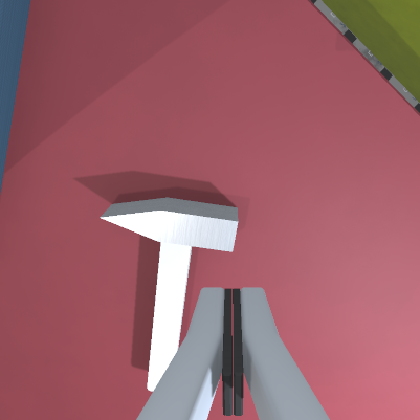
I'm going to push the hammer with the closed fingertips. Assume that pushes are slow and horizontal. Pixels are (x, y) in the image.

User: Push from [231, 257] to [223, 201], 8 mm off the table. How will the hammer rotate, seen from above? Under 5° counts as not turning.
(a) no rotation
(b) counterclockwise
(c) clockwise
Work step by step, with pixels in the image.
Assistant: In the image, it goes mostly up.
The center of mass is at [182, 231].
The push's line passes right of the center of mass.
Pushing up, right of the center of mass, turns it counterclockwise.
Answer: b
